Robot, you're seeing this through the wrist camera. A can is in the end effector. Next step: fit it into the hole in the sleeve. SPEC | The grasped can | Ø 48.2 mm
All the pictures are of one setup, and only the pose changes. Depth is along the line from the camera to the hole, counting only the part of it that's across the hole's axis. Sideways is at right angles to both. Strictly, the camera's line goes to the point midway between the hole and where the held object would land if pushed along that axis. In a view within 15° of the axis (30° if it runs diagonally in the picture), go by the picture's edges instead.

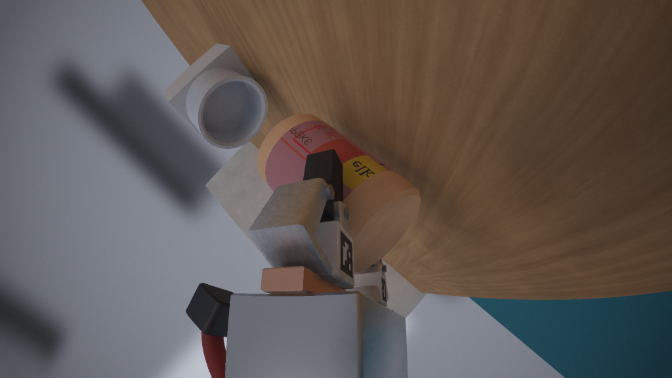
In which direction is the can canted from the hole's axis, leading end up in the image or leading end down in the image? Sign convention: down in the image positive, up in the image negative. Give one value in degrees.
-5

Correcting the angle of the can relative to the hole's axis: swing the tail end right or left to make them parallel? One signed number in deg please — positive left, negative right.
-1

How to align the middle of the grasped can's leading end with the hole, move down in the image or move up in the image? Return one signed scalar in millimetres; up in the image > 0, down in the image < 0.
5

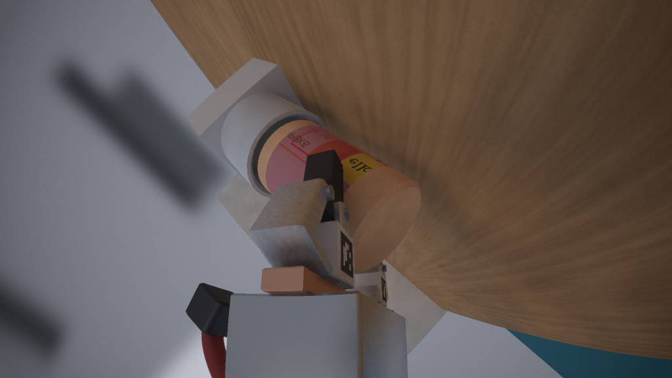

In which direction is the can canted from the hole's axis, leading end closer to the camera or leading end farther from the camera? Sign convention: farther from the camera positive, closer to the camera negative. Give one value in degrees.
0

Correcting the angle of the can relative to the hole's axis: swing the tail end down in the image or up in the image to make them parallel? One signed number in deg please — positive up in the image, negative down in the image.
0

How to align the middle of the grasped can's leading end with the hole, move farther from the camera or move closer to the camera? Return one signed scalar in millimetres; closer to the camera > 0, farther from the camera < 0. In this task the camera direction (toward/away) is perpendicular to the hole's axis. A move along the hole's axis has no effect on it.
0

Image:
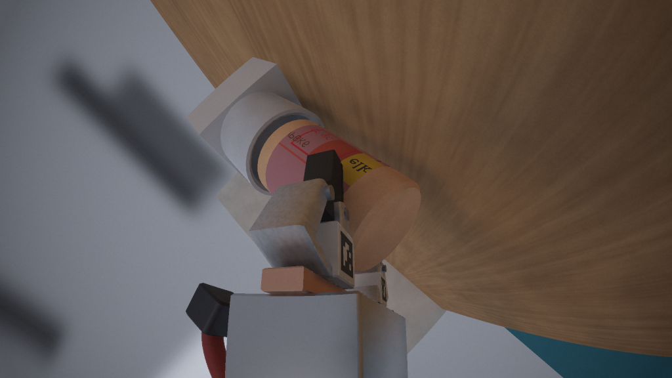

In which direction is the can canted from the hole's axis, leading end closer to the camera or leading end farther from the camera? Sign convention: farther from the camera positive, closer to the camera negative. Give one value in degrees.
0

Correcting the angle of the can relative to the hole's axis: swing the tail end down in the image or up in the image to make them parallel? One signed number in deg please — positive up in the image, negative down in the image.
0

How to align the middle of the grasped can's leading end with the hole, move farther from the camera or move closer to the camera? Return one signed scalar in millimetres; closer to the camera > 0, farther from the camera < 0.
0

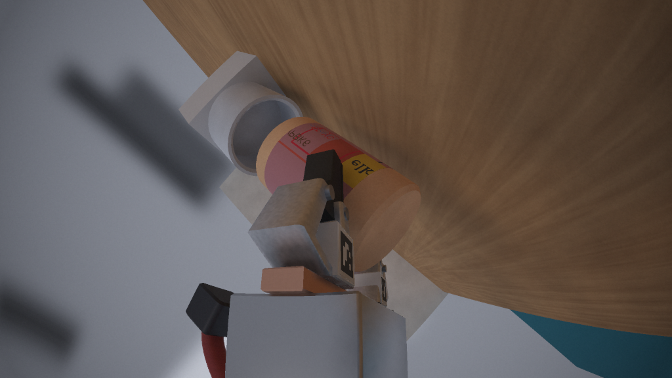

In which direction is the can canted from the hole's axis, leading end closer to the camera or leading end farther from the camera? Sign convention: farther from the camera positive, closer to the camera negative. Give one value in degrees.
-3

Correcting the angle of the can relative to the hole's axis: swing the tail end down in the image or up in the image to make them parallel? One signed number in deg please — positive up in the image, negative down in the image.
1

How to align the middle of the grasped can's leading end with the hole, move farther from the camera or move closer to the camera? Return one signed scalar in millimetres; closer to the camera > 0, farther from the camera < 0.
0

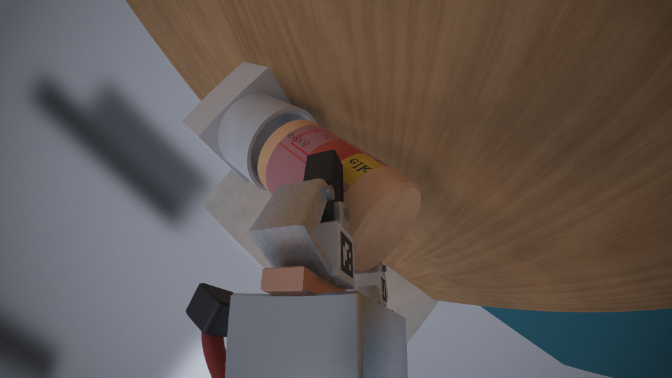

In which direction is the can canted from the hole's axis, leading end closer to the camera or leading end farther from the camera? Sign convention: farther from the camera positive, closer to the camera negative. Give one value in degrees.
3

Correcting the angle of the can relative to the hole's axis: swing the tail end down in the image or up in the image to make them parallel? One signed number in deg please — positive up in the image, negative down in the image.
4

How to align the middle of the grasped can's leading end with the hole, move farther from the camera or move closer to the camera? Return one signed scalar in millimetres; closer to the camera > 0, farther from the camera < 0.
-6

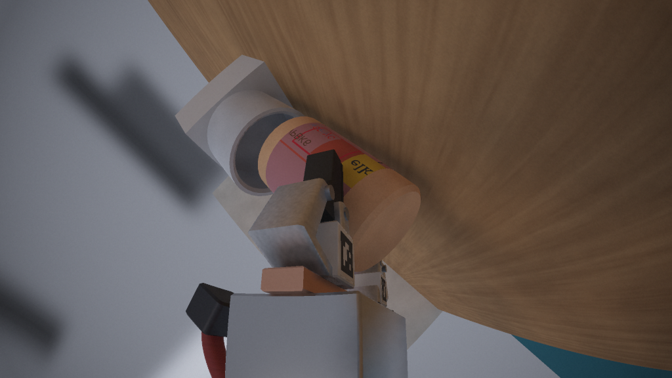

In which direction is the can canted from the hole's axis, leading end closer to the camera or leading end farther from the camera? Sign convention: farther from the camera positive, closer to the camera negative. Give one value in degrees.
-1

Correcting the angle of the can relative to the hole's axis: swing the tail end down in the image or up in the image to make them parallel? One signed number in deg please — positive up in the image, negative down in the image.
2

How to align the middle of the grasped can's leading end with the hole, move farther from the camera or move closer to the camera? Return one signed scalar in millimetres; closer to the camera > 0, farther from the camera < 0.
6

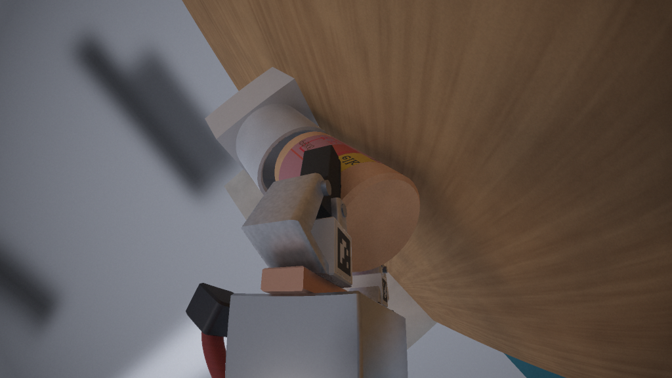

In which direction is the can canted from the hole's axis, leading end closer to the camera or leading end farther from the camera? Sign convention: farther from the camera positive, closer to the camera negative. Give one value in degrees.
17

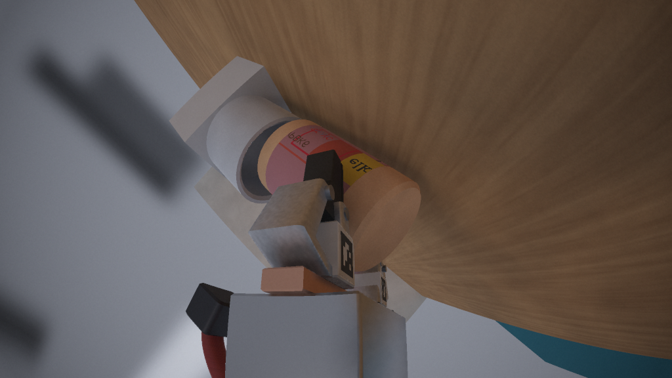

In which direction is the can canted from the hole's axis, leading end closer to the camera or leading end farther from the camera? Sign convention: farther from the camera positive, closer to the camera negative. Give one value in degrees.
6

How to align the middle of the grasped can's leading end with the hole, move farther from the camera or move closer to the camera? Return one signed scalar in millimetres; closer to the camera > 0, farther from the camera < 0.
3
